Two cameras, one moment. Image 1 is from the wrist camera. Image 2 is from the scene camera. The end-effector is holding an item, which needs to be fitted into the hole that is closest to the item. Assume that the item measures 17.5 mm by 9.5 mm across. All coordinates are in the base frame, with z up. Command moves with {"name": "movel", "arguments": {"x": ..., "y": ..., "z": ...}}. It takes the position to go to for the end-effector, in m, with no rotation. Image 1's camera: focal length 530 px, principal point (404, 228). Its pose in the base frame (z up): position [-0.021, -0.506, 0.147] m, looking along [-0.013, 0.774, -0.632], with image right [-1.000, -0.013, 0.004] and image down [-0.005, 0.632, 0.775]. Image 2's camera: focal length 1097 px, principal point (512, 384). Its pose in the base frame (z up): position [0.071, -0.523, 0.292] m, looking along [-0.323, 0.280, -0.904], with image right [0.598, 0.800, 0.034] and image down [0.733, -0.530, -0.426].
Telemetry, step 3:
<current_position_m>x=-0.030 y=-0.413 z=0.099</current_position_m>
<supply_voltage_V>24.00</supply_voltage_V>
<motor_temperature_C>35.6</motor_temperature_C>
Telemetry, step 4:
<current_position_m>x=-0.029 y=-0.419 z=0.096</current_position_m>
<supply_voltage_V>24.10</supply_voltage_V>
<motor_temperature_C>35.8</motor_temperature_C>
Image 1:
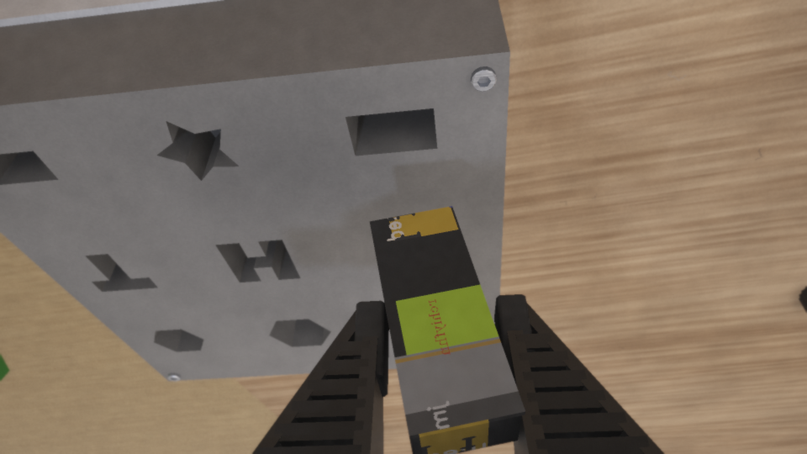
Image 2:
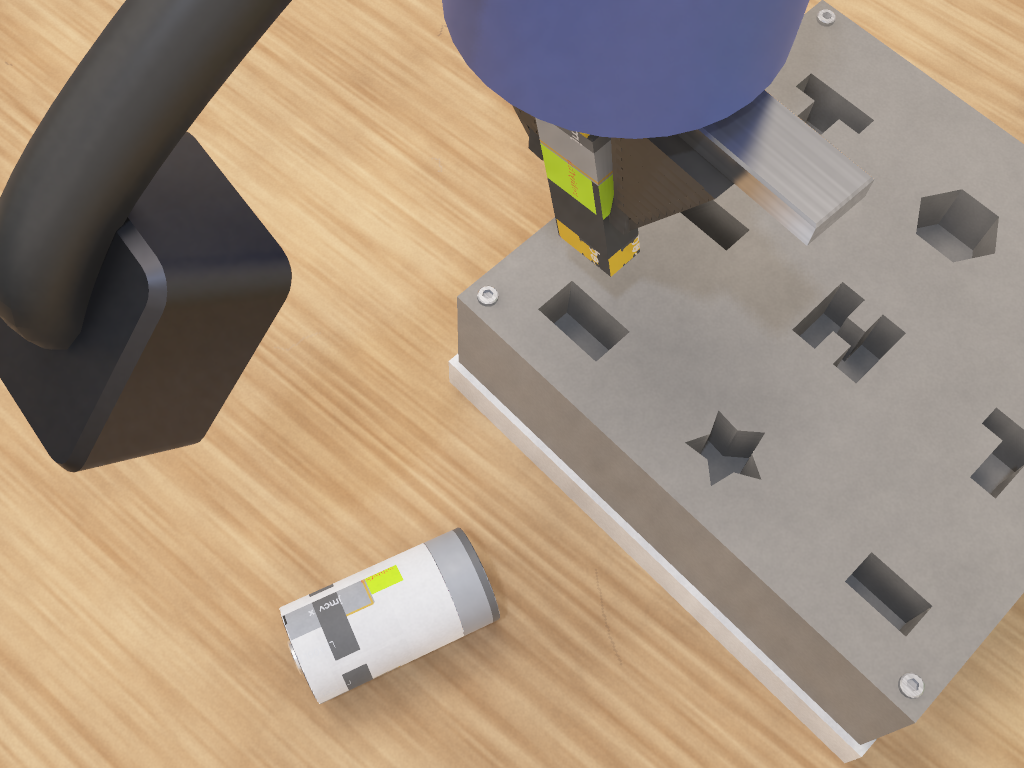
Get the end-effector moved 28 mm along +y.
{"name": "movel", "arguments": {"x": -0.029, "y": -0.391, "z": 0.096}}
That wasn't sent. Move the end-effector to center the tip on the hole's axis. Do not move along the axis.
{"name": "movel", "arguments": {"x": -0.025, "y": -0.424, "z": 0.096}}
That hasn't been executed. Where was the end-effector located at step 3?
x=-0.030 y=-0.413 z=0.099
